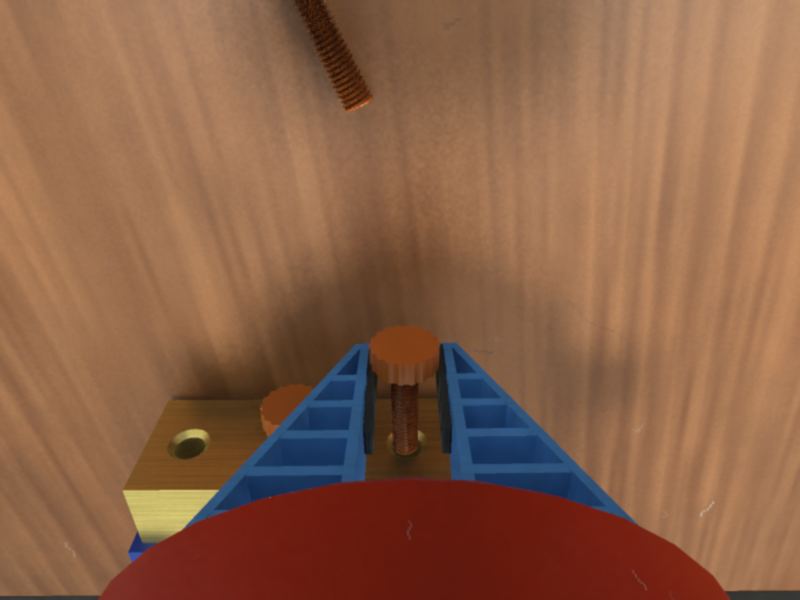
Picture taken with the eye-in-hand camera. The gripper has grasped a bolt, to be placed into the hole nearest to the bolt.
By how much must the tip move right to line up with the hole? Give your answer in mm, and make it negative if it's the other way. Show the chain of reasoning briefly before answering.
Tip at (405, 445), hole at (407, 442)
Gap along the axis ≈ 1.8 mm
Pushed straight in, it lands at (405, 451)
Its miss has a component of 2.0 px left
Scale that way ≈ 4.29 px/mm
Offset = 2.0 / 4.29 = 0.5 mm
So: 0.5
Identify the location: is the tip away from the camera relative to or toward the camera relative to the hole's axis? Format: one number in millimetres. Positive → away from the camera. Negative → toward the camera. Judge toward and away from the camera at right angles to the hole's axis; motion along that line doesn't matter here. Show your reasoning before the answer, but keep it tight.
Tip at (405, 445), hole at (407, 442)
Gap along the axis ≈ 1.8 mm
Pushed straight in, it lands at (405, 451)
Its miss has a component of 9.0 px toward the camera
Scale that way ≈ 3.18 px/mm
Offset = 9.0 / 3.18 = 2.8 mm
So: -2.8
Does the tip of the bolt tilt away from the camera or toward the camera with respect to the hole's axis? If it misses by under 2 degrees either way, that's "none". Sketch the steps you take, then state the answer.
Tip at (405, 445)
20 mm back along its center line: (404, 377)
If it were straight, that would be at (404, 377)
The difference has a component of 0.4 px away from the camera
At about 3.02 px/mm, that's 0.4 / 3.02 = 0.1 mm
Its rear end leans asin(0.1 / 20) = 0° that way
So: none
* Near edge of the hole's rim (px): (407, 453)
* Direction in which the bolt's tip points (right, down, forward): [0.01, 0.86, 0.51]
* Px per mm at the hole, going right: 4.3
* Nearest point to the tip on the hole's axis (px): (407, 436)
